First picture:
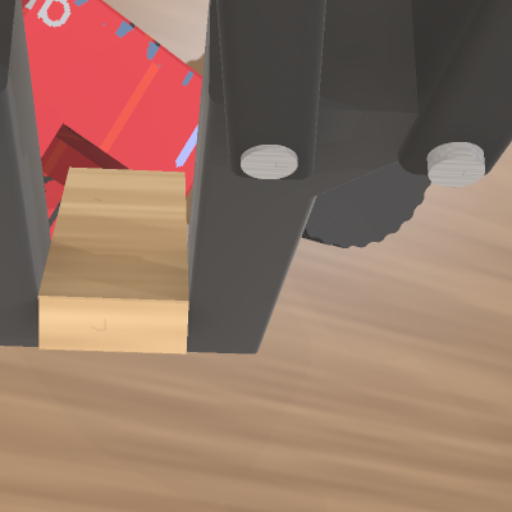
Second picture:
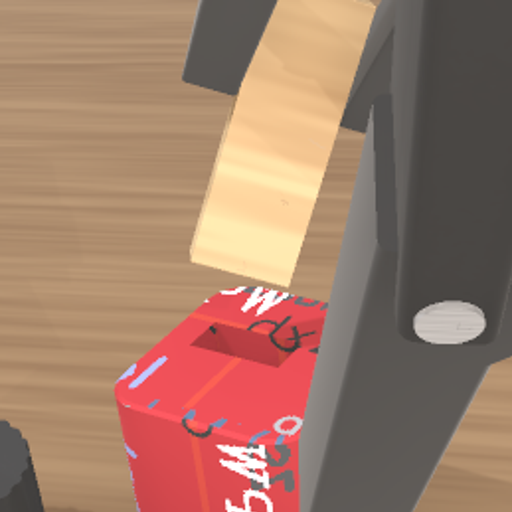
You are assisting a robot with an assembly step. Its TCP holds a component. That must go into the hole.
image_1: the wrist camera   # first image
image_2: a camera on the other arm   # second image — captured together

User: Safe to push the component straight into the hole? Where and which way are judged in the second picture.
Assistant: No. Tilt the component's rear end 24 deg to the left and 12 deg toward the viewer, pivoting on its leading end. Turn it 35 deg clockwise, as seen from its rear end. Shift the component 0.7 mm toward the viewer. Then slide it straight in.
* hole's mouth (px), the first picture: (95, 176)
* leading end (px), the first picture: (126, 191)
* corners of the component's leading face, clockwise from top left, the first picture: (69, 166), (185, 171), (183, 214), (69, 210)
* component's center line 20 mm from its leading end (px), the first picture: (121, 244)
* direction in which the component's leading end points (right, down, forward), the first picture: [-0.05, -0.40, 0.92]
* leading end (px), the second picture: (238, 269)
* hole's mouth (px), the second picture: (245, 344)
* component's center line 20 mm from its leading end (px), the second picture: (275, 145)
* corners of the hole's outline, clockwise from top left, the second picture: (189, 345), (215, 322), (302, 343), (278, 367)
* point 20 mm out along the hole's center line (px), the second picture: (230, 233)
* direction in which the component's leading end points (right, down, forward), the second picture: [-0.28, 0.88, 0.38]
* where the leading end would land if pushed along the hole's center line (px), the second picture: (248, 341)
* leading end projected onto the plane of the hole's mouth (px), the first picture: (93, 181)

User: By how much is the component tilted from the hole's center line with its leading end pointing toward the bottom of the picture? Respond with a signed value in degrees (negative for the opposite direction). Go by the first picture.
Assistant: -19
